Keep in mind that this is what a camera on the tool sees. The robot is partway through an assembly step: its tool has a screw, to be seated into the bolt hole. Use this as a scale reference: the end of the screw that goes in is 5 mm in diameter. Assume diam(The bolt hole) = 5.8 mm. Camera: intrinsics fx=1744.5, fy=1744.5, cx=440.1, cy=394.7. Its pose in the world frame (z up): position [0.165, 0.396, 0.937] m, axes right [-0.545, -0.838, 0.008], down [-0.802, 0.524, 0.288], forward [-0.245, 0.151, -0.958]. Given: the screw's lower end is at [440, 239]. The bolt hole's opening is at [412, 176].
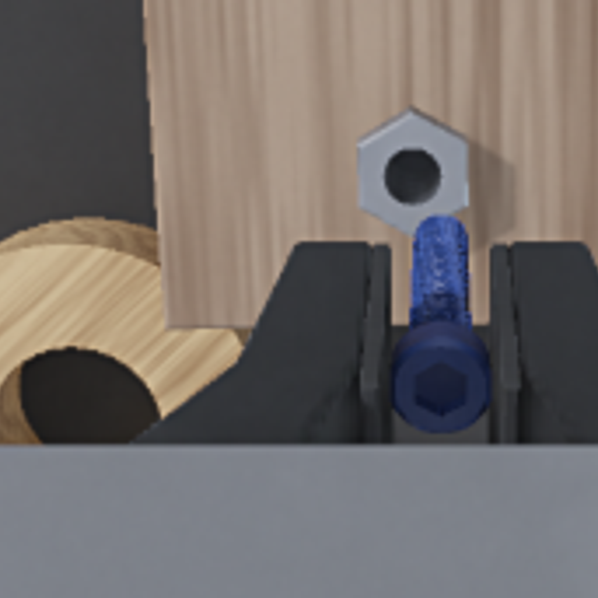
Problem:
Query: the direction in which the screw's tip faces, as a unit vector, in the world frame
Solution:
[0.11, -0.08, -0.99]
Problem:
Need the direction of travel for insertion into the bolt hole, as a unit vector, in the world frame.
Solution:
[0.00, 0.00, -1.00]
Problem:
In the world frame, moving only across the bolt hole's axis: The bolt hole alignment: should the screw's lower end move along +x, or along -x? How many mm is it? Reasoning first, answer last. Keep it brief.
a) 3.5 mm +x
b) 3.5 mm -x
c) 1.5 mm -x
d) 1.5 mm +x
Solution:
Move right ≈ -2.7 mm, along [-0.55, -0.84, 0.00]
Move down in the image ≈ -2.4 mm, along [-0.84, 0.55, 0.00]
x: -2.7 × -0.55 + -2.4 × -0.84 = 3.5 mm
Answer: a
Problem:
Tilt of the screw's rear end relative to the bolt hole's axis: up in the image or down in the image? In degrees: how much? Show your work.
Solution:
Tip at [440, 239]
30 mm back along its center line: [440, 374]
If it were straight, that would be at [443, 321]
The difference has a component of 53.7 px down in the image
At about 13.08 px/mm, that's 53.7 / 13.08 = 4.1 mm
Its rear end leans asin(4.1 / 30) = 8° that way, so its tip points up in the image
Answer: 8° down
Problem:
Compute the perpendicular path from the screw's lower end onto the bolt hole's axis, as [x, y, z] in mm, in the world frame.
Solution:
[3.5, 0.9, 0.0]
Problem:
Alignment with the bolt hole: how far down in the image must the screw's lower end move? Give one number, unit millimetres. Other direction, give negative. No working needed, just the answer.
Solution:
-2.4
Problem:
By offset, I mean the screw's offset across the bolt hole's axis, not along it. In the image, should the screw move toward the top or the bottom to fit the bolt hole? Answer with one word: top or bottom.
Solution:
top
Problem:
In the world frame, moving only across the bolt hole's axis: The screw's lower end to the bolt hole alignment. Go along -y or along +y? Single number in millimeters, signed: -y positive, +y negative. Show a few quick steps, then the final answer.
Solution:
Move right ≈ -2.7 mm, along [-0.55, -0.84, 0.00]
Move down in the image ≈ -2.4 mm, along [-0.84, 0.55, 0.00]
y: -2.7 × -0.84 + -2.4 × 0.55 = 0.9 mm
Answer: -0.9
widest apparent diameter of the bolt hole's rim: 58 px
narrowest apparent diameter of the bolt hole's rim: 57 px
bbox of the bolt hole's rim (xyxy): [383, 148, 441, 205]
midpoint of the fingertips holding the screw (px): [440, 365]
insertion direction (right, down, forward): [-0.01, -0.29, 0.96]
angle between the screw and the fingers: 0°
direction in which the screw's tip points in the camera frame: [0.00, -0.42, 0.91]
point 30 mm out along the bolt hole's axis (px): [409, 237]
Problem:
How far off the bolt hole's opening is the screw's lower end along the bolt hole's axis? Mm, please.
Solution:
Unclear from nearly end-on: probably 8 to 27 mm. A side view would help.
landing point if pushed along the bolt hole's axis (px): [439, 200]
